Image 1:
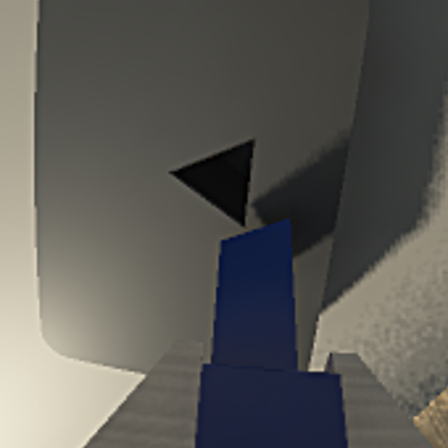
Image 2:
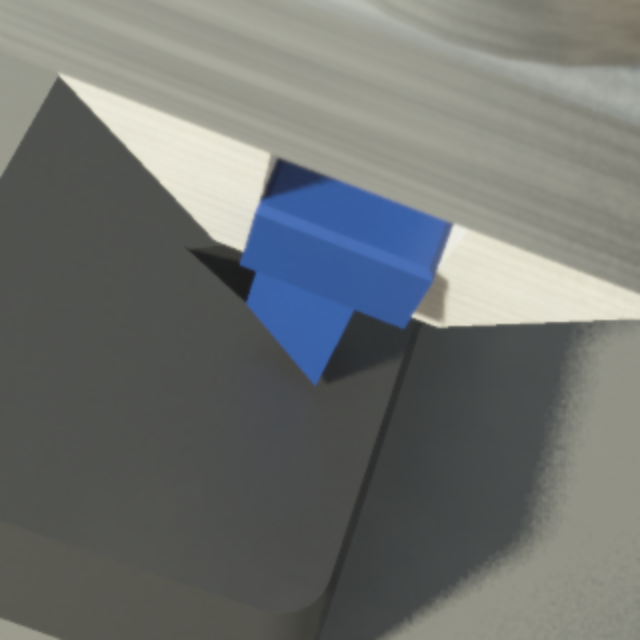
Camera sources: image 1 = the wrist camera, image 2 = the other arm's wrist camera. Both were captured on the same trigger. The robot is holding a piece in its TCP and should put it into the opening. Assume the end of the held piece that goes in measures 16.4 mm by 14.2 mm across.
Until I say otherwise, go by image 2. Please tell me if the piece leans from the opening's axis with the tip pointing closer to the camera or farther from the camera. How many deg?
Farther, 18°
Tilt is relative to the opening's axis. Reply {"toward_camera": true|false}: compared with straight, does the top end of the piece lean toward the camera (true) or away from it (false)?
{"toward_camera": true}
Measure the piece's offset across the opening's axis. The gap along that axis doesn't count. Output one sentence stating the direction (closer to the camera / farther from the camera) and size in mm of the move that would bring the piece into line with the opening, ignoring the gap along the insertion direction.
Move it 13.5 mm farther from the camera.
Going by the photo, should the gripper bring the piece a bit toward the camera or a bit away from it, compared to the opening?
A bit away from the camera, 13.5 mm.
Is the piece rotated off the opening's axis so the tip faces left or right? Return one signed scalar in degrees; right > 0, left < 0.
-4
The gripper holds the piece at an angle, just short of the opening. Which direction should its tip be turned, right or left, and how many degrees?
Right, 4 degrees
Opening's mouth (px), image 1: [223, 179]
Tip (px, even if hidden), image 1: [263, 241]
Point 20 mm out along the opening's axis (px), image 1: [205, 212]
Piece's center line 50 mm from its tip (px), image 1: [263, 440]
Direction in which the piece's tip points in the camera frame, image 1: [0.00, -0.59, 0.81]
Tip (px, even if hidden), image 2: [303, 328]
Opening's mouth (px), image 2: [257, 267]
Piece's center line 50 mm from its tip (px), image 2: [359, 201]
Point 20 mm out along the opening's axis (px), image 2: [267, 184]
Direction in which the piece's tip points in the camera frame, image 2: [-0.02, 0.36, 0.93]
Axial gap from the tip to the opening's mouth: 0.34 cm
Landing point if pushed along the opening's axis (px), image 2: [301, 342]
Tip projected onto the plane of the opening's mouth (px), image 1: [264, 235]
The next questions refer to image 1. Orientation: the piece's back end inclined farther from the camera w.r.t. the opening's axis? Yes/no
Yes
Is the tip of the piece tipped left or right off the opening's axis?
Left
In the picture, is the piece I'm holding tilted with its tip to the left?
Yes
